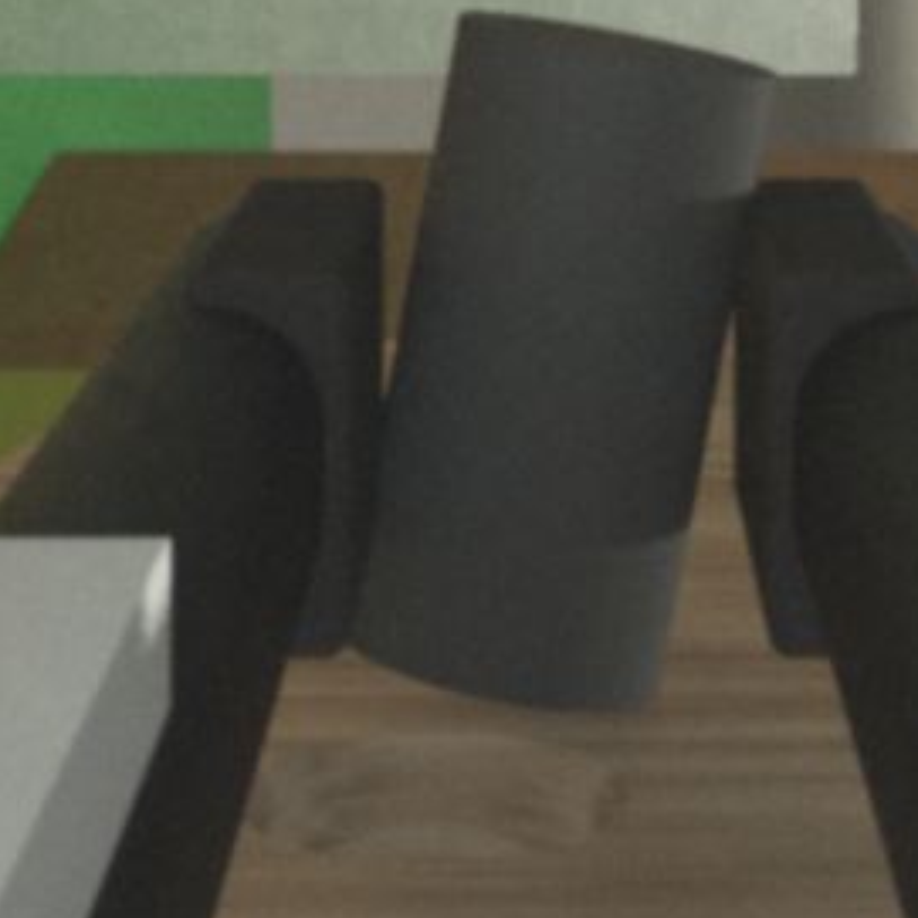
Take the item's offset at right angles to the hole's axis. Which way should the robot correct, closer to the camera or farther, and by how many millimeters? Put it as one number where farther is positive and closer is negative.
-6.3 mm

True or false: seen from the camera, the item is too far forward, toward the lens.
False

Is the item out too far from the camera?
Yes

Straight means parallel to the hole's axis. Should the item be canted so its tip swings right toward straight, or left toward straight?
Right

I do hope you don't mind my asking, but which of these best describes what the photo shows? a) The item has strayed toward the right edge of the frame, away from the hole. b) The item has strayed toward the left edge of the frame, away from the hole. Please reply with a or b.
a

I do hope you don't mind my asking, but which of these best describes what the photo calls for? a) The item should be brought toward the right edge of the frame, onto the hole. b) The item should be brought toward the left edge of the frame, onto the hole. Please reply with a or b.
b

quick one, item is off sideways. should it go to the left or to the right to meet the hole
to the left
